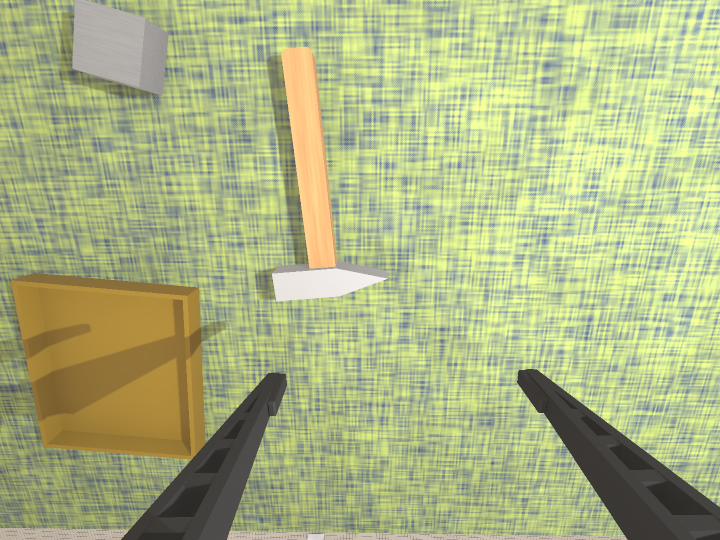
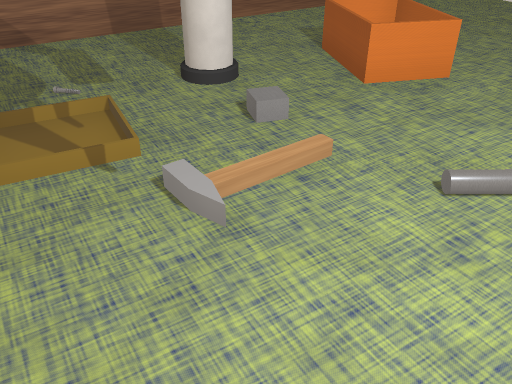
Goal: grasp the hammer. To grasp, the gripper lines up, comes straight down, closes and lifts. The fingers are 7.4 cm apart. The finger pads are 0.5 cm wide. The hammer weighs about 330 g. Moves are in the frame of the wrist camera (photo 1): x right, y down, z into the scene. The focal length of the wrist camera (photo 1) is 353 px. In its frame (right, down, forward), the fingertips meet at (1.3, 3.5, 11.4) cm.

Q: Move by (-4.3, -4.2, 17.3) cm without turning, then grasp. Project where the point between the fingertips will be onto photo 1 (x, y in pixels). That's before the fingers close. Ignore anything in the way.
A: (323, 260)

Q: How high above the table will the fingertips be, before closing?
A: 1.0 cm

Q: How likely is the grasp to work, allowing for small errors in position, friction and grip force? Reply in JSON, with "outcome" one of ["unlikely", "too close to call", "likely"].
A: {"outcome": "likely"}

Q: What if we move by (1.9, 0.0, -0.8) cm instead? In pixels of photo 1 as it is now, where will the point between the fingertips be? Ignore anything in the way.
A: (466, 385)

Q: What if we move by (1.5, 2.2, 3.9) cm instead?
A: (424, 401)

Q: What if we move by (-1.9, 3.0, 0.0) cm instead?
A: (343, 471)

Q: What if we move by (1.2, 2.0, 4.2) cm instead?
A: (417, 394)
